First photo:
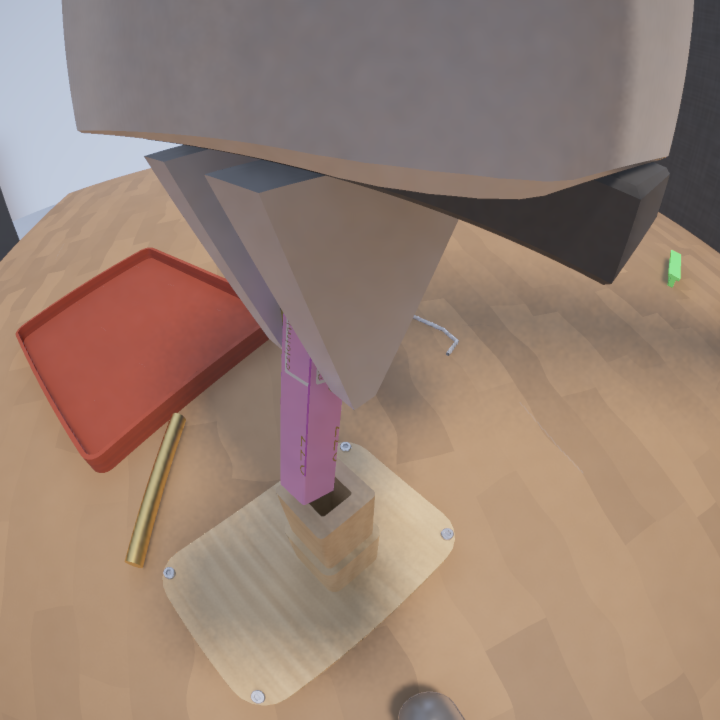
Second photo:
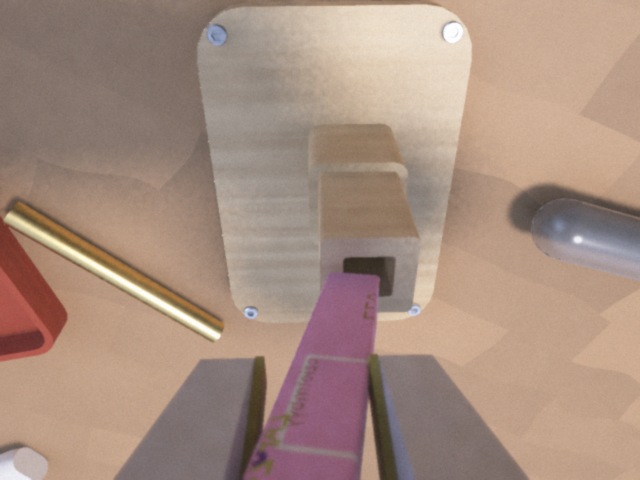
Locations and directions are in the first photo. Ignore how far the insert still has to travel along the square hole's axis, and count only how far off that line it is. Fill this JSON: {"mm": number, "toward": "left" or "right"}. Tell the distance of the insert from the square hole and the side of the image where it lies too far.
{"mm": 4, "toward": "left"}
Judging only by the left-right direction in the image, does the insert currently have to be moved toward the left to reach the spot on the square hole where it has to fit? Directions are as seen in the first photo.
No
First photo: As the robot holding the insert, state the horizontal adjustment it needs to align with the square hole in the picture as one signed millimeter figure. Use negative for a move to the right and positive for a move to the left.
-4 mm
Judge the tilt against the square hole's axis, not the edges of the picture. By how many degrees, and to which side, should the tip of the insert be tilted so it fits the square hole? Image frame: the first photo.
11° to the right
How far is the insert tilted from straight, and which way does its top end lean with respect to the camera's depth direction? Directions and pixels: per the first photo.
18 degrees, top end away from the camera
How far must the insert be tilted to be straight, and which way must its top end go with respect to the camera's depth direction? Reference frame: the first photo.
18 degrees, top end toward the camera
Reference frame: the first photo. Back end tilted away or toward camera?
away
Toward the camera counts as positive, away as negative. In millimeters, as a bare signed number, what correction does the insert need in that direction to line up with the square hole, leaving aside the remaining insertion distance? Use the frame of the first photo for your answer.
1
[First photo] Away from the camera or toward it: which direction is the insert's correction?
Toward the camera.
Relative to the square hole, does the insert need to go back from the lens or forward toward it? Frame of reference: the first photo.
Forward toward the lens, 1 mm.
